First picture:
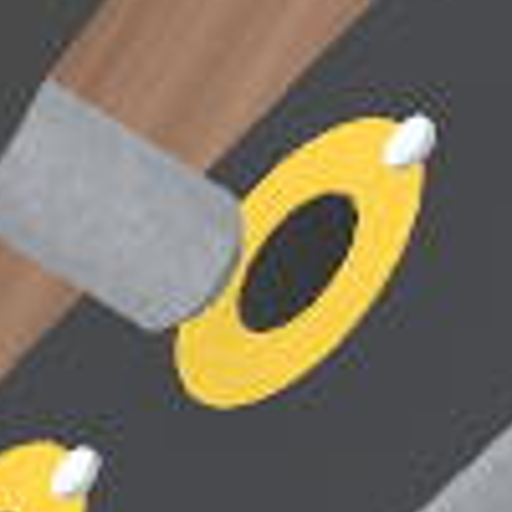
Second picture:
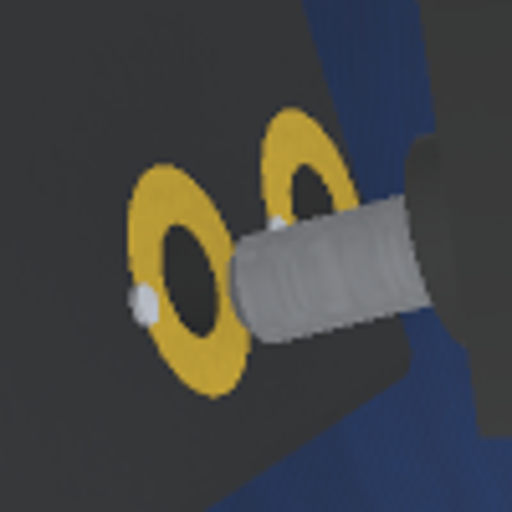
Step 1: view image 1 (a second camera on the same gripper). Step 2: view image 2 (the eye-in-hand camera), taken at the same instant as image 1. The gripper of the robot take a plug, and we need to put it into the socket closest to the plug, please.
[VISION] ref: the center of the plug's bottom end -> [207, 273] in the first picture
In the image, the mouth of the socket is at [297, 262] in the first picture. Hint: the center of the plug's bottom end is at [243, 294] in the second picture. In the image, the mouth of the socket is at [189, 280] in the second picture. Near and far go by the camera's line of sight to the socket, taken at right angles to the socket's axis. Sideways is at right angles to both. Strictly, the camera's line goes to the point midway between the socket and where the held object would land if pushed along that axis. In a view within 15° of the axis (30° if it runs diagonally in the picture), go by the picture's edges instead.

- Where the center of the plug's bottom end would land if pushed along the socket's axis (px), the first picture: [234, 292]
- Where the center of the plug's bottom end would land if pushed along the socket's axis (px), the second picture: [221, 300]
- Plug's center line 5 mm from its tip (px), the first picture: [94, 203]

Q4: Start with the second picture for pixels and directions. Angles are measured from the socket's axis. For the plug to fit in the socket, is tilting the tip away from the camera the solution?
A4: Yes

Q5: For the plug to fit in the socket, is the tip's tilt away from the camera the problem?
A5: No

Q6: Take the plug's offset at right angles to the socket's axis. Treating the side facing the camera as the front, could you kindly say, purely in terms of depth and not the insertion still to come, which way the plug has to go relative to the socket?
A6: Toward the front

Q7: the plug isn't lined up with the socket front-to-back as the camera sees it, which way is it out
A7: back, away from the camera
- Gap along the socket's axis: 1.3 mm
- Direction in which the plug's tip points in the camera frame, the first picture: [0.84, 0.48, 0.26]
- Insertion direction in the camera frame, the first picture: [0.80, 0.51, 0.31]
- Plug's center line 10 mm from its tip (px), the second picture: [429, 246]
